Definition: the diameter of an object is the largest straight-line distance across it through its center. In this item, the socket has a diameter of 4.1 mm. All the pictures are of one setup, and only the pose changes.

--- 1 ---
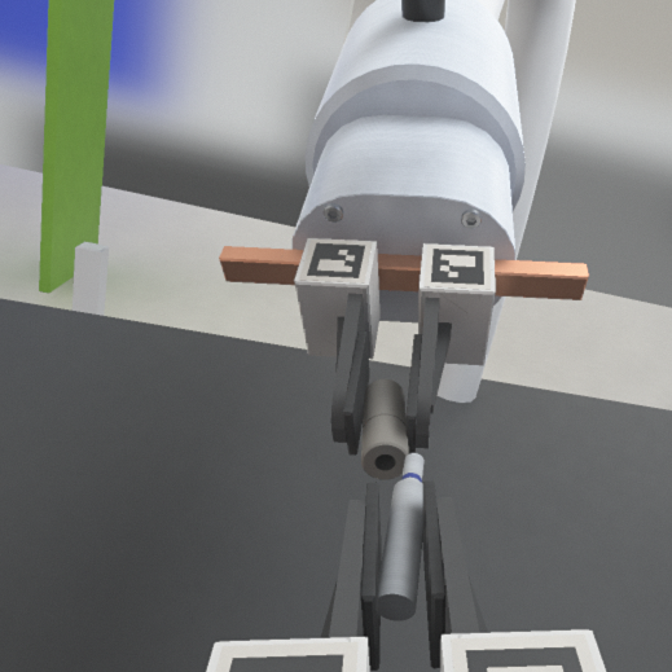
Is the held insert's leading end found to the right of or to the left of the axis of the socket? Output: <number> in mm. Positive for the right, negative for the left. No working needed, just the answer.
5.7

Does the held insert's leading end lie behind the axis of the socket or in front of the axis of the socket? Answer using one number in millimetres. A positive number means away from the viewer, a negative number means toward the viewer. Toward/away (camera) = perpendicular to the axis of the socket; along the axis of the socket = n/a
-1.2

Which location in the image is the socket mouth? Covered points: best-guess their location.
(385,462)

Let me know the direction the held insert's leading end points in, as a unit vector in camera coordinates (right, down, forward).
[0.10, -0.49, 0.86]

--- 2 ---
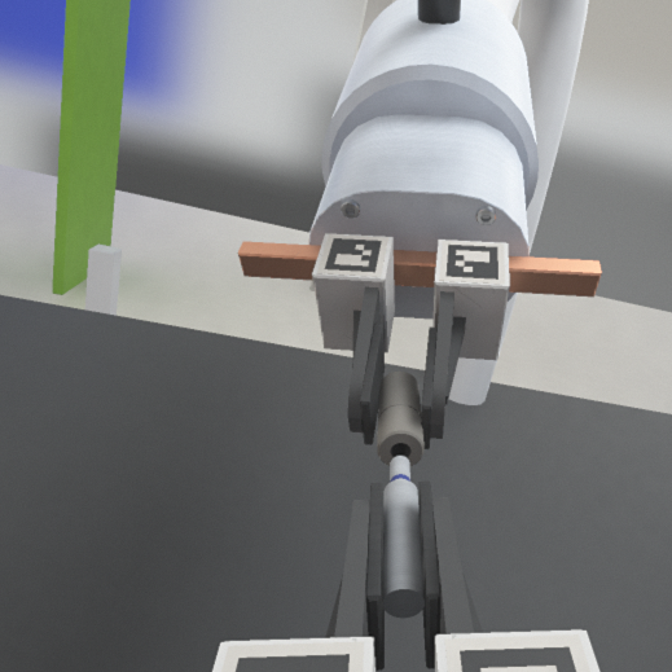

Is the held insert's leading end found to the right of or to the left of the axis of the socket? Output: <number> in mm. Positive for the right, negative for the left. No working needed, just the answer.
-0.2

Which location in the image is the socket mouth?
(400,451)

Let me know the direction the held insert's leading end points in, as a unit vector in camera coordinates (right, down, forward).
[-0.03, -0.45, 0.89]

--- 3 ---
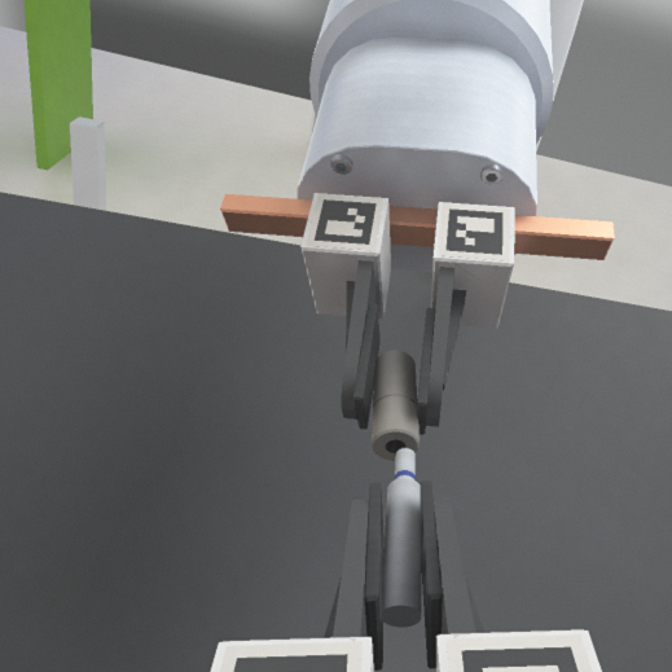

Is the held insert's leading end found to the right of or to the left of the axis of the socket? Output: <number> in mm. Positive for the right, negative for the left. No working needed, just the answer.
1.9

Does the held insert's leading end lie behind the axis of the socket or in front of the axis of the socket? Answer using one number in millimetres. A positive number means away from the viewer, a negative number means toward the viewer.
-0.8

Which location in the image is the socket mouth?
(395,446)

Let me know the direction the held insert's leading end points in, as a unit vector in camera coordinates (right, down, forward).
[0.02, -0.59, 0.81]

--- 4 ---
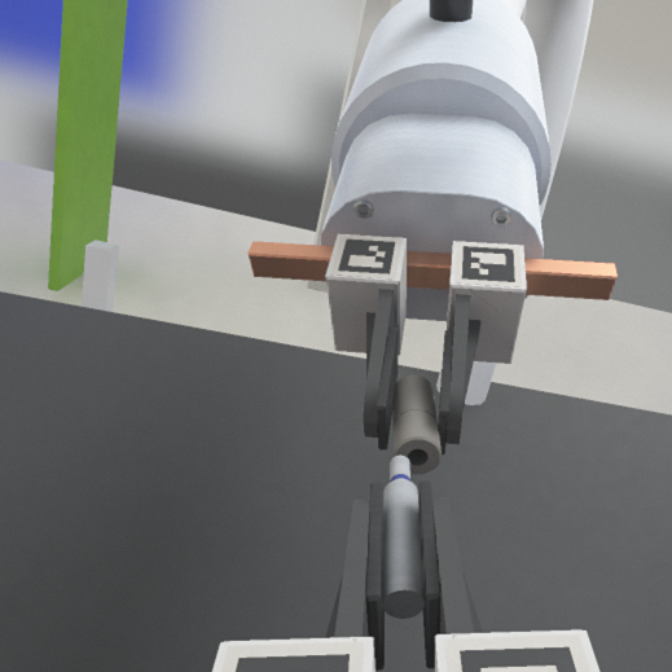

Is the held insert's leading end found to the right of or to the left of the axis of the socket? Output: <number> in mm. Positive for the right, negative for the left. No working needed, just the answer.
-3.4

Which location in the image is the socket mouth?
(417,457)

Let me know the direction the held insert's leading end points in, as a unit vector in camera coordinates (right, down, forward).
[-0.03, -0.46, 0.89]

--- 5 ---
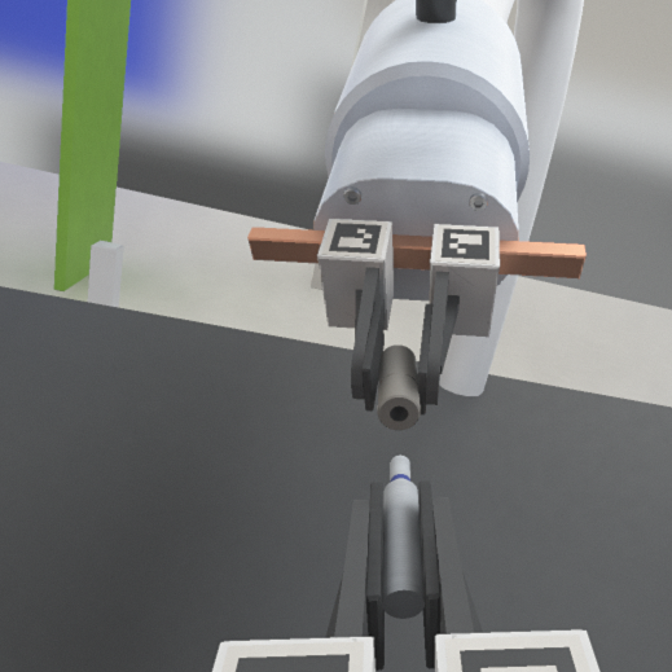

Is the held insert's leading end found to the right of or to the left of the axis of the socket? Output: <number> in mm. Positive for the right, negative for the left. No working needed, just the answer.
0.0

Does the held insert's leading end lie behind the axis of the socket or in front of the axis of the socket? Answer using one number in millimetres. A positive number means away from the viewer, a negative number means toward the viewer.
0.0

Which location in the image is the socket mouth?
(399,413)

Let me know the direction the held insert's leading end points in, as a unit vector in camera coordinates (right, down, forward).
[-0.03, -0.46, 0.89]

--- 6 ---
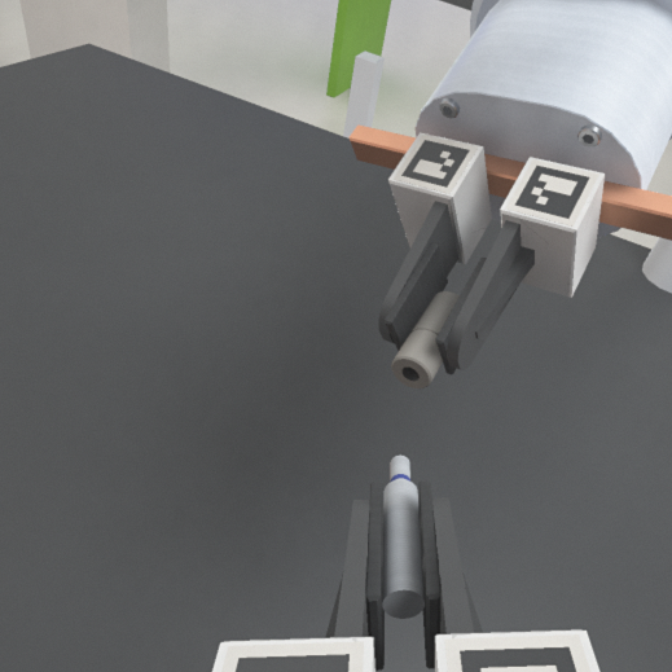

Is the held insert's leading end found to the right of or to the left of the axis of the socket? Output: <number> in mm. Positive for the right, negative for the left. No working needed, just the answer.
7.0

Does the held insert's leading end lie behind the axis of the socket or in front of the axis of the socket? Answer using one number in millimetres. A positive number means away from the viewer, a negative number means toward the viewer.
1.6

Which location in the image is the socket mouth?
(410,374)

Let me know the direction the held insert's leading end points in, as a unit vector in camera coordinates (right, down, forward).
[-0.03, -0.46, 0.89]

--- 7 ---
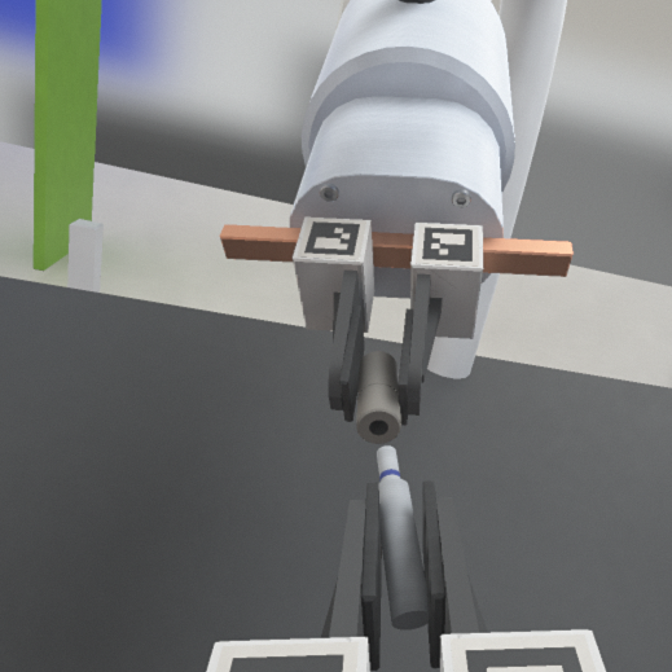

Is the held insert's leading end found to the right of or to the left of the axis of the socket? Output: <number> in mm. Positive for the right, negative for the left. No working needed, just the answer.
1.3

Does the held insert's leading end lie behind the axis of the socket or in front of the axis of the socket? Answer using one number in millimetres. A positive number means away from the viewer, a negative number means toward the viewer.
-3.3

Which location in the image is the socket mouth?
(378,427)

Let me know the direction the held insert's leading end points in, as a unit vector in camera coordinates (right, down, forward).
[-0.15, -0.64, 0.75]

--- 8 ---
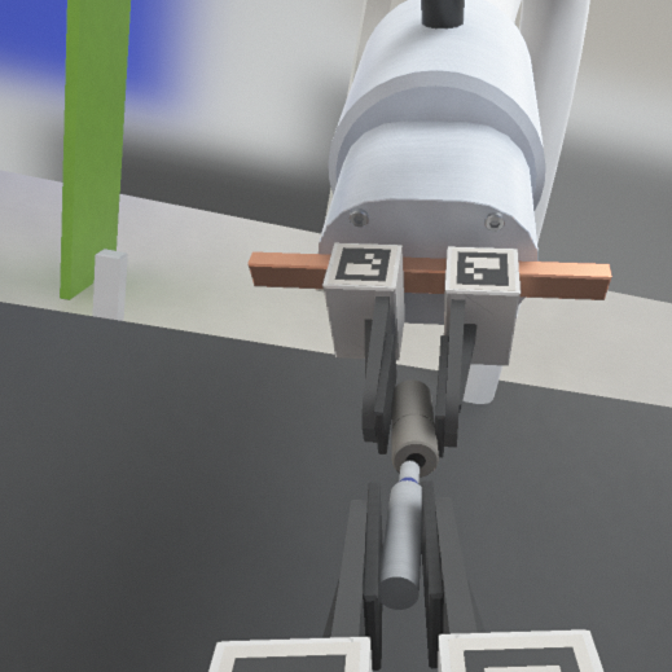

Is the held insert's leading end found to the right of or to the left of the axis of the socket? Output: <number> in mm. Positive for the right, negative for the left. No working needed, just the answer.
-1.2

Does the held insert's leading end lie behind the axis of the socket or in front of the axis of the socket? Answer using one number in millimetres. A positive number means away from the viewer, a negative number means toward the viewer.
-0.7

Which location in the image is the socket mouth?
(415,461)

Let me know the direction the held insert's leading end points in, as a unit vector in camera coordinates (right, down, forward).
[0.06, -0.35, 0.93]
